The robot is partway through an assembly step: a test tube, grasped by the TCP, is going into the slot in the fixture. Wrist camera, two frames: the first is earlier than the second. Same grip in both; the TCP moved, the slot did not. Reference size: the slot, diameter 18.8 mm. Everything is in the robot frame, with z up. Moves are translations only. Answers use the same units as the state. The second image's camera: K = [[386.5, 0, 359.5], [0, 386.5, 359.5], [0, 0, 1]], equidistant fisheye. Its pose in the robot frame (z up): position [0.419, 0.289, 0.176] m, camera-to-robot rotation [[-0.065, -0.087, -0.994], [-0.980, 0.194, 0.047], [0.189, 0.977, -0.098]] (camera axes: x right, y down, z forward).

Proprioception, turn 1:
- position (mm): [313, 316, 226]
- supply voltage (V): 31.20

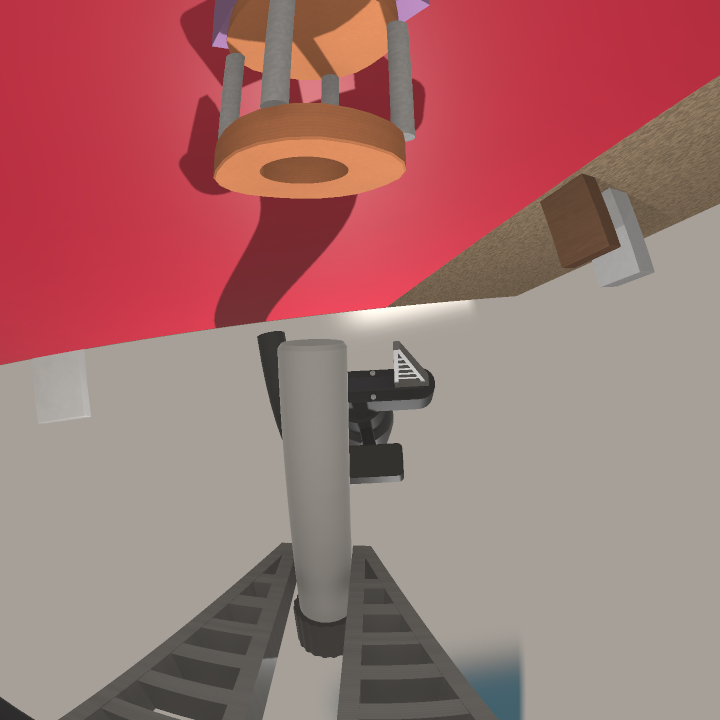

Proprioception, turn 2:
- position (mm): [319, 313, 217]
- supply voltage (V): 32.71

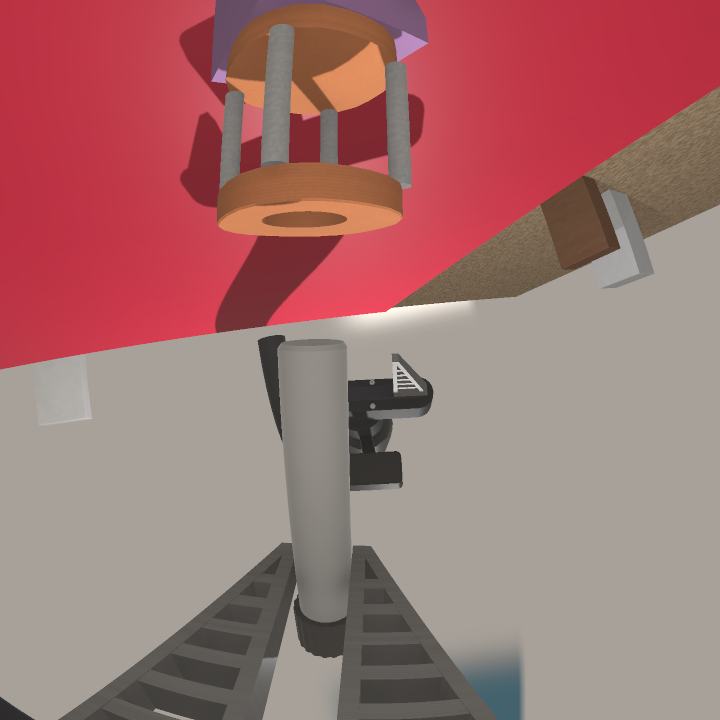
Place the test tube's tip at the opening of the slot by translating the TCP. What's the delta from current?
[3, -3, -26]
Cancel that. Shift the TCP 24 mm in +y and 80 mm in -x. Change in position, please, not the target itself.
[-80, 24, 0]
